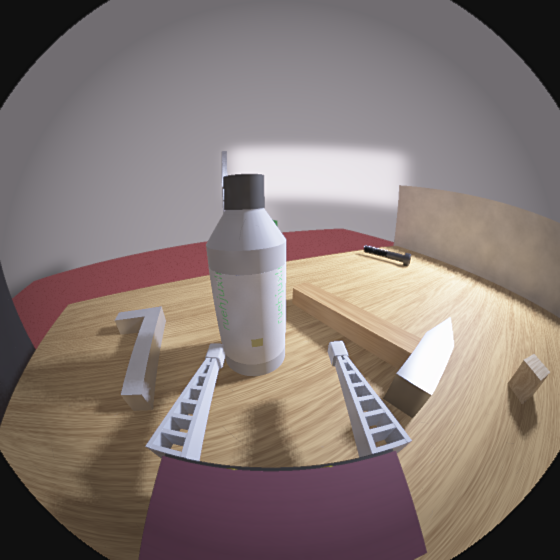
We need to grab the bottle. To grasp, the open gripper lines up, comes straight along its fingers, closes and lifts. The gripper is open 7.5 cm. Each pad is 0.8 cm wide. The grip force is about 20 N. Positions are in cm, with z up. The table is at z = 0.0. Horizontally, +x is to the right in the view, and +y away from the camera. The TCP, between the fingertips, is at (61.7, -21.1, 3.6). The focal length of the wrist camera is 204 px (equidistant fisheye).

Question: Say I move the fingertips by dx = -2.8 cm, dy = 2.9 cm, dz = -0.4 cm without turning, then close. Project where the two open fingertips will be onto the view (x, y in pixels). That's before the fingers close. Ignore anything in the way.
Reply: (203, 328) and (288, 329)

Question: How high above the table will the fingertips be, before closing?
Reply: 3.2 cm

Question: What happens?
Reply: It's held firmly, and lifts cleanly.
